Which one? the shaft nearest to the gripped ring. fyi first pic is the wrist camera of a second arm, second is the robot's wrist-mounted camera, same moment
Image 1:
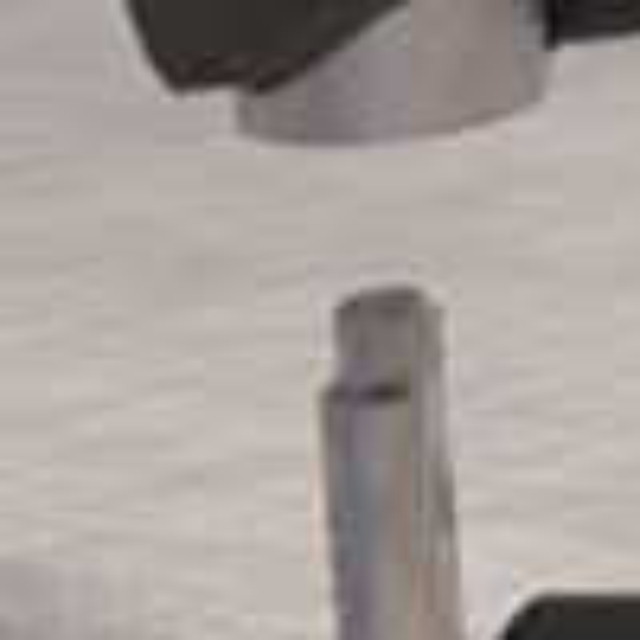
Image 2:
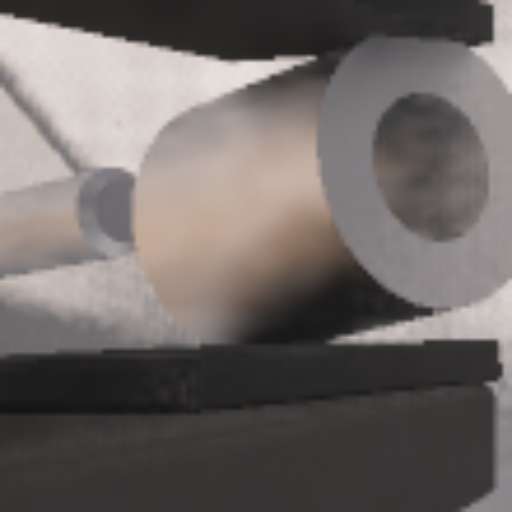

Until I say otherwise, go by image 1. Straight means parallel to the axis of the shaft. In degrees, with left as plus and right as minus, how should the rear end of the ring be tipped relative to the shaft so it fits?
-3°
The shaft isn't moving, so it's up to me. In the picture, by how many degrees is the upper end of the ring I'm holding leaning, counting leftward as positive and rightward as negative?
3°
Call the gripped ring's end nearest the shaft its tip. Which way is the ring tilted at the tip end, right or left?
Right
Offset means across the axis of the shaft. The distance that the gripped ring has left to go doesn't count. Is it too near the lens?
No
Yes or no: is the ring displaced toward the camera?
No
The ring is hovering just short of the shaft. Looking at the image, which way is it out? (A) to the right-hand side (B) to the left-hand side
A
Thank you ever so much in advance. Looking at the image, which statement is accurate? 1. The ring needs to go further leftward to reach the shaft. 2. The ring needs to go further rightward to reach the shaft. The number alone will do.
1
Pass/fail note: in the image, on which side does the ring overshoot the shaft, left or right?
Right
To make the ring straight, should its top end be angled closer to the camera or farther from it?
It should be angled farther from the camera.
